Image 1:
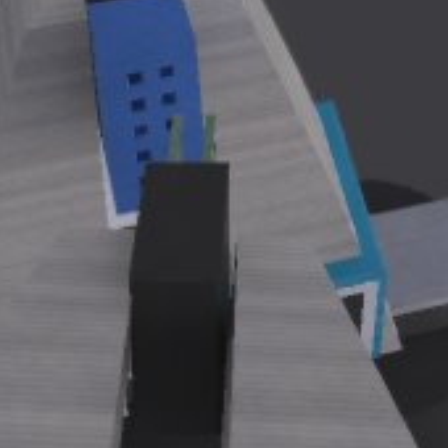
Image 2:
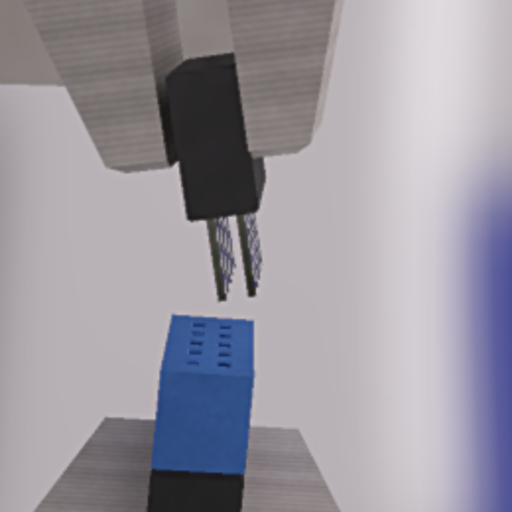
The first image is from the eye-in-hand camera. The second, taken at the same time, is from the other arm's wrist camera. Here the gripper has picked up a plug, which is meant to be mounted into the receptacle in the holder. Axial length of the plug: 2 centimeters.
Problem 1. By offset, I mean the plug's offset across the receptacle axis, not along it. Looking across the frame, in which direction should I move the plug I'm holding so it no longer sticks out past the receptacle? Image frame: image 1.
To the left.
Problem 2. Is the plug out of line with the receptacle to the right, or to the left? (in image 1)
right
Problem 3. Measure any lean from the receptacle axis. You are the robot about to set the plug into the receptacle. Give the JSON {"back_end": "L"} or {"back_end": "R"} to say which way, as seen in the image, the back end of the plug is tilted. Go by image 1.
{"back_end": "L"}
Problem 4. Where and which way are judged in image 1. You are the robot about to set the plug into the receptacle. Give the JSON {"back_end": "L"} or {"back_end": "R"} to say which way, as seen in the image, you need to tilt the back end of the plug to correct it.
{"back_end": "R"}
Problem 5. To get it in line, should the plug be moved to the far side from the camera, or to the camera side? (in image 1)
To the camera side, 0.8 mm.
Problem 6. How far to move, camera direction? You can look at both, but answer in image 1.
0.8 mm toward the camera.
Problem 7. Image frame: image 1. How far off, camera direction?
0.8 mm too far from the camera.
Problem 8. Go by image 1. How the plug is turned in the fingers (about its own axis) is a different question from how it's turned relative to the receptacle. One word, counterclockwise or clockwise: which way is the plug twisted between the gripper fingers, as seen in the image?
counterclockwise
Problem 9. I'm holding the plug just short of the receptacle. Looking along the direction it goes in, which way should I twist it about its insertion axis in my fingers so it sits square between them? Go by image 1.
Clockwise
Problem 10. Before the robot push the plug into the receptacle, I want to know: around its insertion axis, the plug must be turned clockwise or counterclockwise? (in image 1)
Counterclockwise
